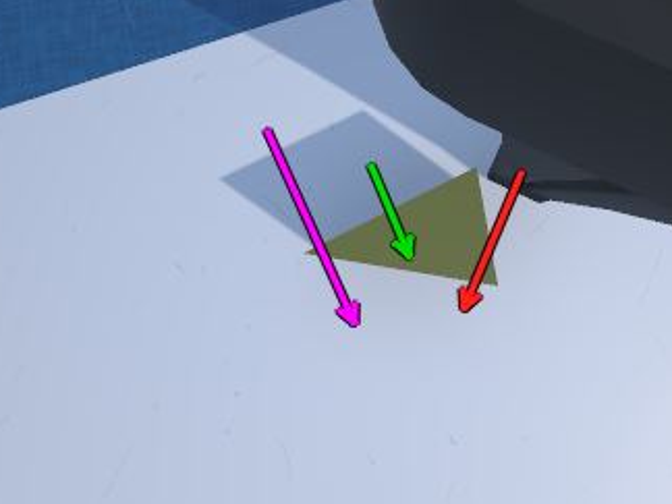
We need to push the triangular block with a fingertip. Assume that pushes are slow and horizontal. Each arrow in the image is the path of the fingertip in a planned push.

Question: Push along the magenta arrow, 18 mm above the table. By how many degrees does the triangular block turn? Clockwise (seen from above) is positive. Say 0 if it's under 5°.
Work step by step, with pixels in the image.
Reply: The push goes from (267, 131) to (354, 322).
In the image, it goes mostly down.
The center of mass is at (423, 235).
The push's line passes left of the center of mass.
Pushing down, left of the center of mass, turns it counterclockwise.
Answer: -54
